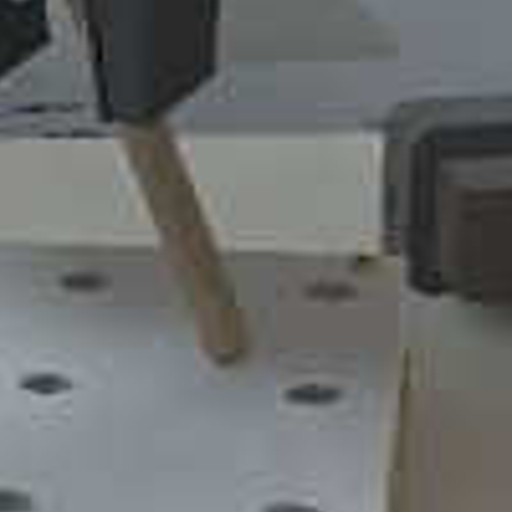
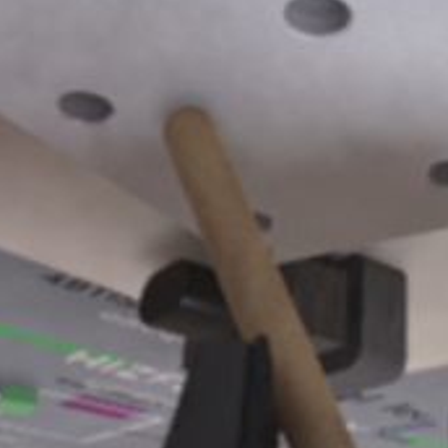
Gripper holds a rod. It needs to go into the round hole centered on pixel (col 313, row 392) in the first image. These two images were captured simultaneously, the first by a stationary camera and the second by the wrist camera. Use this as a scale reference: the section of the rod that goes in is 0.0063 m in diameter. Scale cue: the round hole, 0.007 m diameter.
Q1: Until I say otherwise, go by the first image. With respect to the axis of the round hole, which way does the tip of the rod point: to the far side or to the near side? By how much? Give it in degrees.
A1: 12° to the near side
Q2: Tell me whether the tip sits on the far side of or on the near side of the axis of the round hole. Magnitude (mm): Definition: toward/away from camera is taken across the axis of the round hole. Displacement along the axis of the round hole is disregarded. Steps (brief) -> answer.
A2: The first image: tip at (236, 365), round hole at (313, 392)
The second image: tip at (181, 114), round hole at (84, 109)
Let g be the gap along the axis, d the offset away from the first image's camera, and s the offset to the right in the first image
s ≈ -9.7 mm
In the first image it looks 3.3 mm out along the axis: 0.92 g + 0.38 d + 0.01 s = 3.3
In the second image it looks 11.7 mm across the axis (right is positive): 0.82 d - 0.57 s = 11.7
Solving: g = 0.6 mm, d = 7.5 mm
=> 7.5 mm to the far side
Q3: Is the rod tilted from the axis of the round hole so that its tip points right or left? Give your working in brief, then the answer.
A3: Tip at (236, 365)
30 mm back along its center line: (149, 144)
If it were straight, that would be at (238, 139)
The difference has a component of 90.5 px left
At about 8.06 px/mm, that's 90.5 / 8.06 = 11.2 mm
Its back end leans asin(11.2 / 30) = 22° that way, so its tip points right
=> Right
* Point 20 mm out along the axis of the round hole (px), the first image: (316, 241)
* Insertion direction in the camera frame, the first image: [-0.02, 0.91, 0.42]
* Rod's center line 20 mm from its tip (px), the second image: (235, 244)
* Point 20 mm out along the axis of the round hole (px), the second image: (56, 254)
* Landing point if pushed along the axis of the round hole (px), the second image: (181, 110)
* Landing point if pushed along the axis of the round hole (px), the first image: (236, 368)
